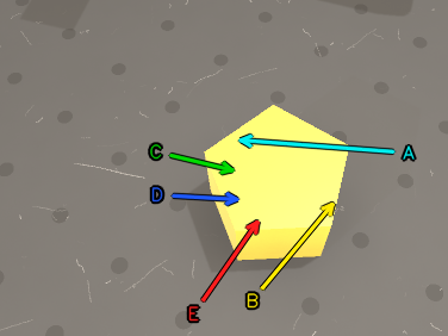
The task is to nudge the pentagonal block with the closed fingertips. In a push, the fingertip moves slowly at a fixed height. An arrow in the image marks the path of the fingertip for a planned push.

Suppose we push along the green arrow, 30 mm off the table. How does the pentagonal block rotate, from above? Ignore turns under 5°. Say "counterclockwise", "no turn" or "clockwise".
no turn
